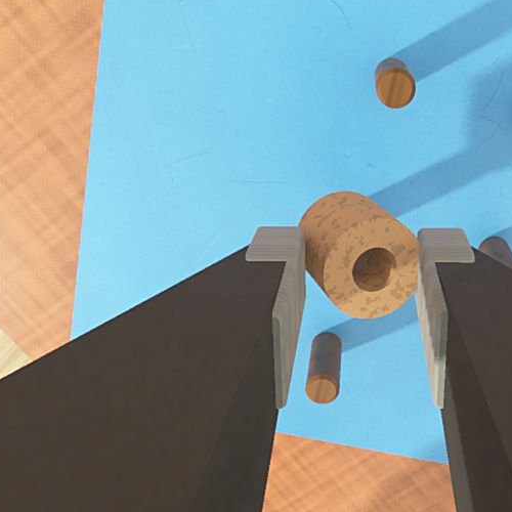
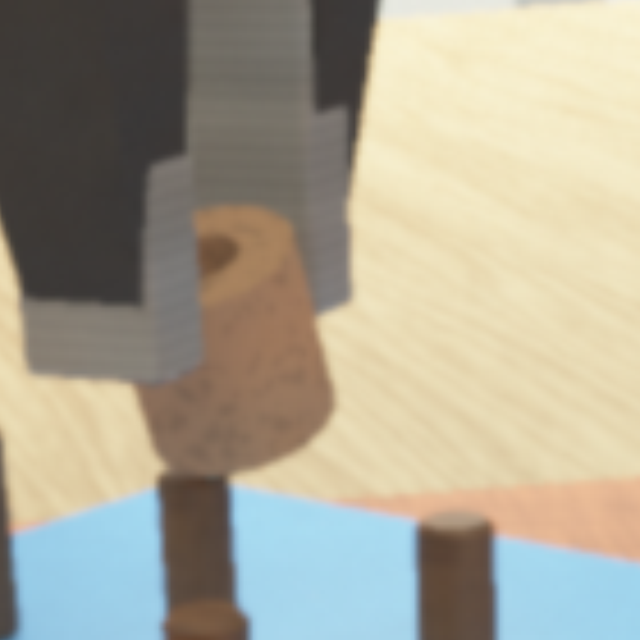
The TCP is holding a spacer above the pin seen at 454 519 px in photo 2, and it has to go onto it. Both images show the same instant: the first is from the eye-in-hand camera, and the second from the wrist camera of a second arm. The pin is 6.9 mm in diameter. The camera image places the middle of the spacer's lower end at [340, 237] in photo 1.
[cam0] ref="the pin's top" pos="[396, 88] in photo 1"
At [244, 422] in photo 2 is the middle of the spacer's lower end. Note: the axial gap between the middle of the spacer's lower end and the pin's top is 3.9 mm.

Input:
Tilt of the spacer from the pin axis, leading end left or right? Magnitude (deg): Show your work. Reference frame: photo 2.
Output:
Leading end at [244, 422]
10 mm back along its center line: [215, 324]
If it were straight, that would be at [238, 309]
The difference has a component of 22.0 px left
At about 11.42 px/mm, that's 22.0 / 11.42 = 1.9 mm
Its back end leans asin(1.9 / 10) = 11° that way, so its leading end points right
So: 11° right
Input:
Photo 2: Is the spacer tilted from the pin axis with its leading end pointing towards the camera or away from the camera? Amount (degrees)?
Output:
18° away
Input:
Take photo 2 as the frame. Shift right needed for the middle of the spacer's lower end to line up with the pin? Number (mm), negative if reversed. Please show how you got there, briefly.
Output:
Leading end at [244, 422], pin at [454, 519]
Gap along the axis ≈ 3.9 mm
Pushed straight on, it lands at [247, 465]
Its miss has a component of 204.9 px left
Scale that way ≈ 11.52 px/mm
Offset = 204.9 / 11.52 = 17.8 mm
So: 17.8
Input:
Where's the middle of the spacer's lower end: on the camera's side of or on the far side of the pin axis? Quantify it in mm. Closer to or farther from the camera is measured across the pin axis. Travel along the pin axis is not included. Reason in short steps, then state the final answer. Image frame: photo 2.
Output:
Leading end at [244, 422], pin at [454, 519]
Gap along the axis ≈ 3.9 mm
Pushed straight on, it lands at [247, 465]
Its miss has a component of 62.4 px away from the camera
Scale that way ≈ 3.04 px/mm
Offset = 62.4 / 3.04 = 20.5 mm
So: 20.5 mm to the far side
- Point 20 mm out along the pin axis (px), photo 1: [401, 105]
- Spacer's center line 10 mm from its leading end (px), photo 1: [360, 256]
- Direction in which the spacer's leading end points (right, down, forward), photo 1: [-0.39, -0.37, 0.84]
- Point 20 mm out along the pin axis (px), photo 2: [449, 274]
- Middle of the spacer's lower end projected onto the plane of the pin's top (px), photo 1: [341, 230]
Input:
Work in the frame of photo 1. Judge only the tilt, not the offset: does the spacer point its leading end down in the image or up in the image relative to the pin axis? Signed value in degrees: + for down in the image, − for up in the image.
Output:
-2
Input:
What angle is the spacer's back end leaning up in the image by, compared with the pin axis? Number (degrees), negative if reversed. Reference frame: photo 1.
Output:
-2
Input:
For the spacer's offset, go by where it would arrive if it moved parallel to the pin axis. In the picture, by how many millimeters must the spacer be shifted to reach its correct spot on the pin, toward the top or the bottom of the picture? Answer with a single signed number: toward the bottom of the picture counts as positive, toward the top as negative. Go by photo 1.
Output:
-25.2 mm
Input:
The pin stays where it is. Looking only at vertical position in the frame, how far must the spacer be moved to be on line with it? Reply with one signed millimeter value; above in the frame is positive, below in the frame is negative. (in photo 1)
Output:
+25.2 mm
